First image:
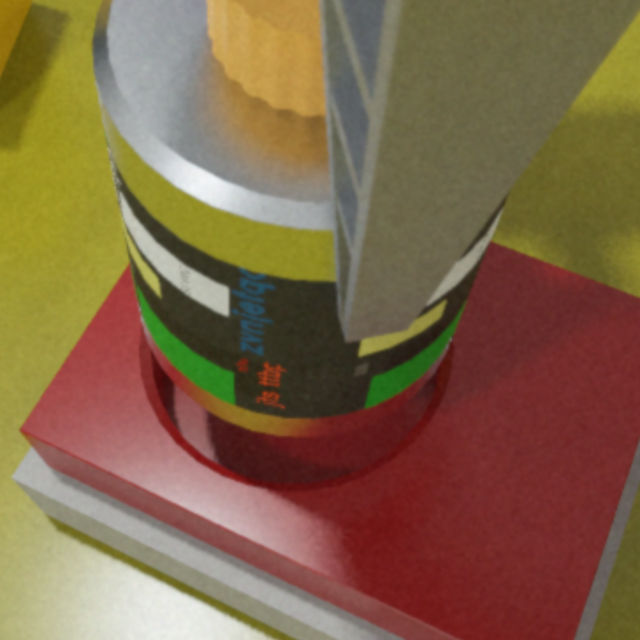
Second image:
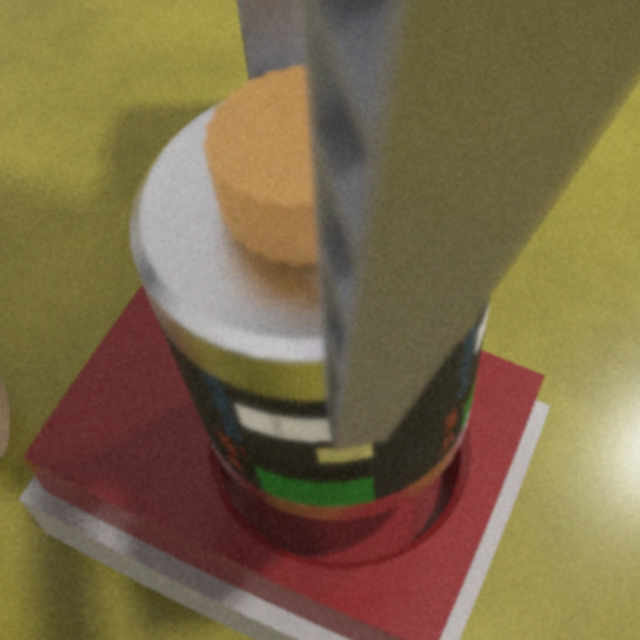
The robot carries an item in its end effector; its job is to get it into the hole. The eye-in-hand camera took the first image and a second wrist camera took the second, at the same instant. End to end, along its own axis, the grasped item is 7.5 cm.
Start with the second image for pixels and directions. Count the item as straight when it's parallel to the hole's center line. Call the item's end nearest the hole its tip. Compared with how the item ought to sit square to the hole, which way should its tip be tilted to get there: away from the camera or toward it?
Toward it
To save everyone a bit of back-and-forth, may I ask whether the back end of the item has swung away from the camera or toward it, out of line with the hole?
Toward
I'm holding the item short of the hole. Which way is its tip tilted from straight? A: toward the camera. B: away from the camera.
B
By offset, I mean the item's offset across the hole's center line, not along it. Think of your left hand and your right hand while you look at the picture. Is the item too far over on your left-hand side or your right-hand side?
It's too far over on the left-hand side.
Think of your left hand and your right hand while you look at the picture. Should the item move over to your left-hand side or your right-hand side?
It should move over to the right-hand side.
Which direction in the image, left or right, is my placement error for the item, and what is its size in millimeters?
Left, 1.3 mm
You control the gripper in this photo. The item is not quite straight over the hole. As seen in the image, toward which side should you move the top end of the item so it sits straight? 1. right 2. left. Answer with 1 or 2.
1
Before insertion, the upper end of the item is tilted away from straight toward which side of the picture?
Left
